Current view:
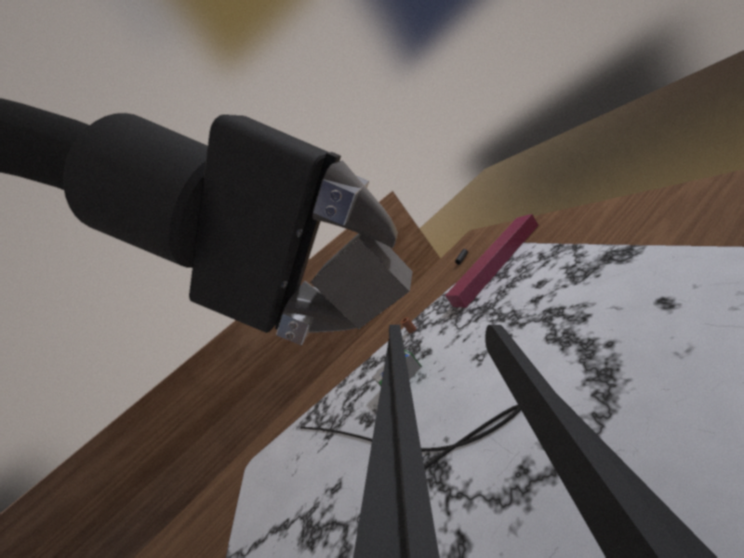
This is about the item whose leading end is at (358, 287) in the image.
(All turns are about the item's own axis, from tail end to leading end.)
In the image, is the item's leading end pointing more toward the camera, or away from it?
toward
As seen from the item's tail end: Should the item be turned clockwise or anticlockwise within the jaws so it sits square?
clockwise
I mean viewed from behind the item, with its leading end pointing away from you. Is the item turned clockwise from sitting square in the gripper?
no
